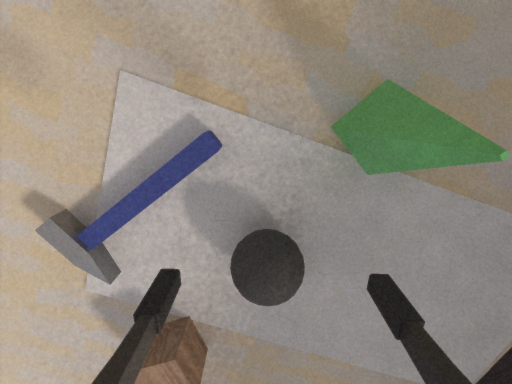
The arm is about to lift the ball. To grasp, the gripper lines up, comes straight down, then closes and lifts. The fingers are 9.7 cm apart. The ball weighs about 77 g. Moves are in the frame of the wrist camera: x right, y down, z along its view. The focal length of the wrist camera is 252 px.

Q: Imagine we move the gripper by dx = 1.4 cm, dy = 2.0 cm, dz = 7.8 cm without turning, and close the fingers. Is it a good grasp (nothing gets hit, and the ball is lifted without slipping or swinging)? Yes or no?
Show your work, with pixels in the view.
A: Open fingertips: (226, 269) and (343, 272)
Their height above the table: 3.8 cm
Way in: clear.
The fingers overlap it by 2.5 cm from their tips.
Width at the pads: 6.0 cm
Once gripped, the pads press on it about 10° from head-on.
Weight: about 77 g
Center of mass: (267, 266), 0.0 cm horizontally from the middle of where it's gripped
The pads can hold that.
Answer: Yes

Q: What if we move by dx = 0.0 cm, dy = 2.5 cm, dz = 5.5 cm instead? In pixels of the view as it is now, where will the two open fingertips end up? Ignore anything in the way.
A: (203, 285) and (334, 289)

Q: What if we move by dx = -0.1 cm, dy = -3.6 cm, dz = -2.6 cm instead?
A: (159, 211) and (392, 217)

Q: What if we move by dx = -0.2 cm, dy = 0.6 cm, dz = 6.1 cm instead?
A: (202, 258) and (329, 261)

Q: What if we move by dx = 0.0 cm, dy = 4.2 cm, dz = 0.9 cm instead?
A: (186, 347) and (360, 351)

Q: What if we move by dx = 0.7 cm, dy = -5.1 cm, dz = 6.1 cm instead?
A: (214, 183) and (341, 186)

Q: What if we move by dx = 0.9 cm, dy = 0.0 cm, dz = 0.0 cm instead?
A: (197, 277) and (384, 281)

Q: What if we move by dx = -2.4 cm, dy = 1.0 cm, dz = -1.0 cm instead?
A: (123, 306) and (325, 311)
